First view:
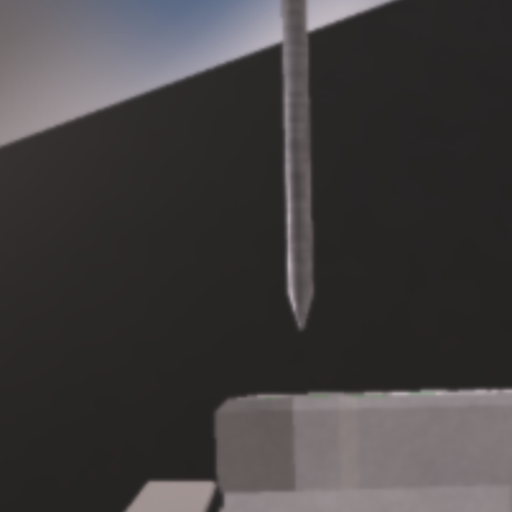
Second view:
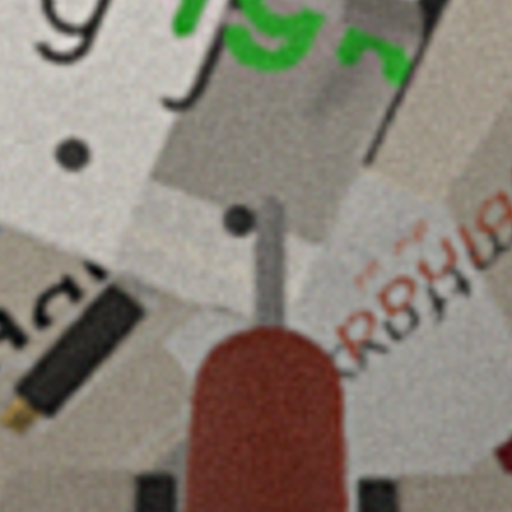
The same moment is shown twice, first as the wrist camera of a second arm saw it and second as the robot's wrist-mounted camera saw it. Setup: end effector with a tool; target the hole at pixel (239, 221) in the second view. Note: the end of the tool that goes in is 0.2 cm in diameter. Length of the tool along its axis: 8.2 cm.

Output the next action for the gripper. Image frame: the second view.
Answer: Tilt the tool's back end 3° away from the viewer, pivoting on its tip. Move the tool 2.1 mm to the left and 4.5 mm away from the viewer. Then slide it straight in.
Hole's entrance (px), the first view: [311, 394]
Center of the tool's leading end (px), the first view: [301, 330]
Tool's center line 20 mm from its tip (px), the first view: [296, 85]
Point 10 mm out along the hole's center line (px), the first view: [308, 280]
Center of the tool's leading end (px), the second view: [271, 196]
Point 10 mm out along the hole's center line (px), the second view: [234, 285]
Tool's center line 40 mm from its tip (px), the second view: [266, 473]
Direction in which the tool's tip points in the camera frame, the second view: [0.00, -0.42, 0.91]
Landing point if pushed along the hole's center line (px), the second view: [272, 163]
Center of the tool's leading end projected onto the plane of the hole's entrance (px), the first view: [303, 395]
